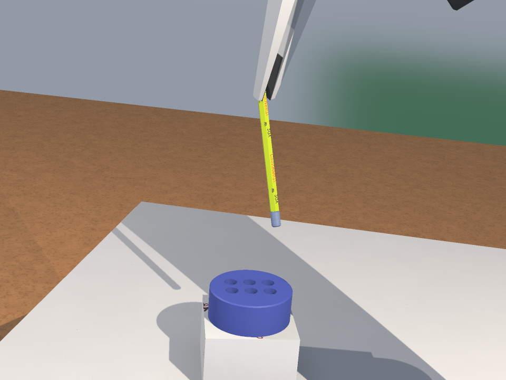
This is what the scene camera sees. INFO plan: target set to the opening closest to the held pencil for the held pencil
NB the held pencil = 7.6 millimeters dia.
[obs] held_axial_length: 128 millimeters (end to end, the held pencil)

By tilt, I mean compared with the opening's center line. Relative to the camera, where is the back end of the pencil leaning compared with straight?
Away from the camera
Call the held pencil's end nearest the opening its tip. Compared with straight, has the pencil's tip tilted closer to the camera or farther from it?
Closer to the camera.
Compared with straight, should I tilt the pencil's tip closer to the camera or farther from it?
Farther from the camera.
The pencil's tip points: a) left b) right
b
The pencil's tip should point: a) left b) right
a
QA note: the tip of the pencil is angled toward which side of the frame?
Right
